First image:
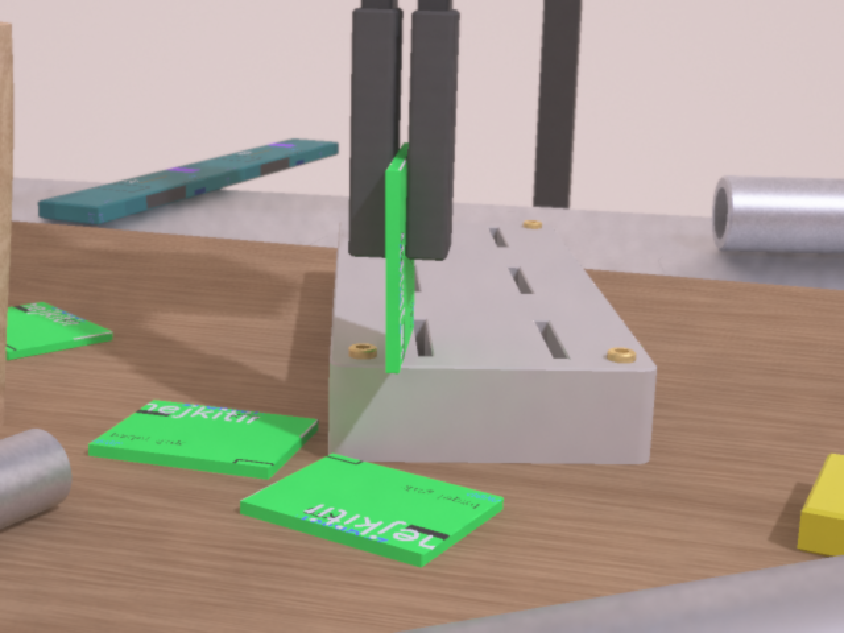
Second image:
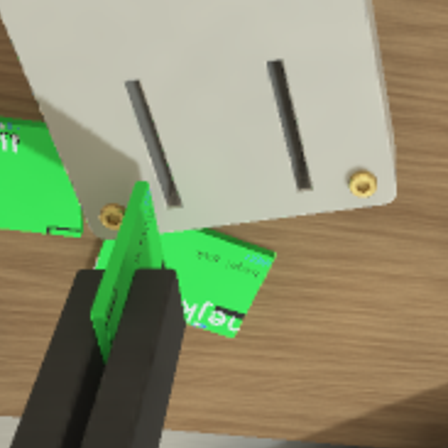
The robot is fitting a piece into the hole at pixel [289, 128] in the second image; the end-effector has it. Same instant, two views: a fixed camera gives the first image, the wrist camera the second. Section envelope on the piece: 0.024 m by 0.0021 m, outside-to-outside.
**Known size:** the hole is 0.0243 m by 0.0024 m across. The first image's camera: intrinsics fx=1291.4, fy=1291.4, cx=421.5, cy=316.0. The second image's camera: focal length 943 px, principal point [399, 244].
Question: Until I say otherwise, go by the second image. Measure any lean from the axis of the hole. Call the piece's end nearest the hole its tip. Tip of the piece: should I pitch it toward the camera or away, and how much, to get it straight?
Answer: Away, 2.5°
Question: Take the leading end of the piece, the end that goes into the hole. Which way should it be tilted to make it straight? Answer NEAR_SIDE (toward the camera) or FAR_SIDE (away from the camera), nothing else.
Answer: FAR_SIDE
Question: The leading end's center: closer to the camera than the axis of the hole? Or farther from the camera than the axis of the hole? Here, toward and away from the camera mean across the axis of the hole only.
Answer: farther
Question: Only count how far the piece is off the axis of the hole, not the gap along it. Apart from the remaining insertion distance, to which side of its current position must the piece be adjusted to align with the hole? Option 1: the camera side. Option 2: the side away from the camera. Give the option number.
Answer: 1
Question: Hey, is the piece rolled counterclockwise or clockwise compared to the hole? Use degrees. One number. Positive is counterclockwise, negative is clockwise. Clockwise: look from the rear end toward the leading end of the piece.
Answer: -8.0
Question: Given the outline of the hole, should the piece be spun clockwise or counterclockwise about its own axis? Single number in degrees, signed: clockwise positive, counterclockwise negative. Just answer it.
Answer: -8.0
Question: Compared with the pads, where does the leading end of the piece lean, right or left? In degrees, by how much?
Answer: right, 1.0°
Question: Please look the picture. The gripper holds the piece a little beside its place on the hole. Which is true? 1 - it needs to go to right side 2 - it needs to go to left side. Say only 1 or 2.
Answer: 1
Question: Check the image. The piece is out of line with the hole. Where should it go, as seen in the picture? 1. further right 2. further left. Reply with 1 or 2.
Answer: 1
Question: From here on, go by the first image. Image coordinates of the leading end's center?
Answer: [400, 349]
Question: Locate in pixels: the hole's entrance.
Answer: [550, 338]
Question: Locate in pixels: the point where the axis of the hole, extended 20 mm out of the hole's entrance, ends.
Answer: [557, 227]
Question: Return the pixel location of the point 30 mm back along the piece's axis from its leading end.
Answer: [401, 167]
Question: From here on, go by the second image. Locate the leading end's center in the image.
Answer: [154, 237]
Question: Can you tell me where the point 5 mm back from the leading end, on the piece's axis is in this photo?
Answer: [148, 255]
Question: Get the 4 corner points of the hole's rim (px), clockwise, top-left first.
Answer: [266, 62], [281, 60], [311, 188], [297, 190]
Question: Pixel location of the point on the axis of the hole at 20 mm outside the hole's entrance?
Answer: [281, 198]
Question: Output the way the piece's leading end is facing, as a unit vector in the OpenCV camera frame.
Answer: [-0.01, -0.64, 0.77]
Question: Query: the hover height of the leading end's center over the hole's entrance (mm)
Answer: 2.4 mm
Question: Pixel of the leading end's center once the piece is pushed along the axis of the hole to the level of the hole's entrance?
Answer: [156, 228]
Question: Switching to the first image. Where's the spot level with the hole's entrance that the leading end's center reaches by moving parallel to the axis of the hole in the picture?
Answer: [400, 363]
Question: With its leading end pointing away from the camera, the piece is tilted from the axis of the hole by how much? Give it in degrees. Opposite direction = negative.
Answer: 2.3
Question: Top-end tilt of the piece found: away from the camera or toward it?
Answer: The top end is tilted 2.3° toward the camera.
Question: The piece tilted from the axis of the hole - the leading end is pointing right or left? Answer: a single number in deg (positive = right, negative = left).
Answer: 1.1
